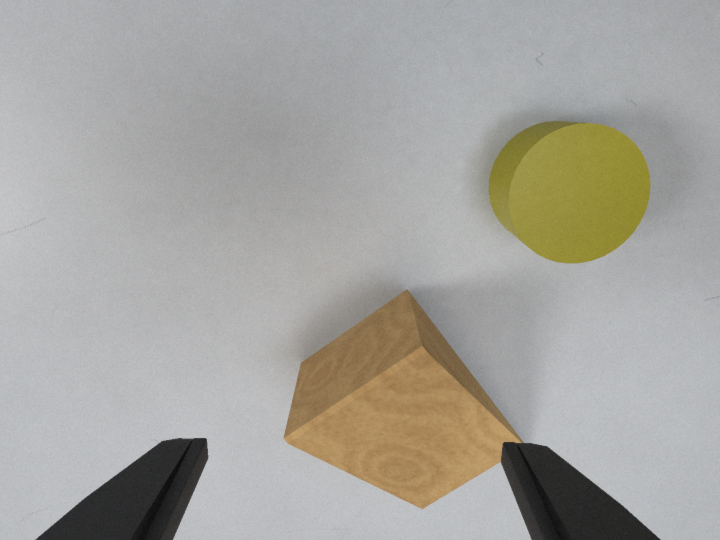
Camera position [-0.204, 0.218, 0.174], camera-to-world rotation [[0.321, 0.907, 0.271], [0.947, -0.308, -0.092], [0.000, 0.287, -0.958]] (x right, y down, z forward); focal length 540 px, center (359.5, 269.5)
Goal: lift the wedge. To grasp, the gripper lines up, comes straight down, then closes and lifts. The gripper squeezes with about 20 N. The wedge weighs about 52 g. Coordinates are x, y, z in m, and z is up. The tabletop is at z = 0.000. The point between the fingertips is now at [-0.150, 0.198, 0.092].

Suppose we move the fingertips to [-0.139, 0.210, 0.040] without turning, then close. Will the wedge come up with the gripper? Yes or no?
No

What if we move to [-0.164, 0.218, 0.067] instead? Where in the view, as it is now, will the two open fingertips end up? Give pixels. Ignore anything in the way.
[300, 295] and [543, 298]

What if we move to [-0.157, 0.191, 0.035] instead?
[231, 309] and [417, 312]
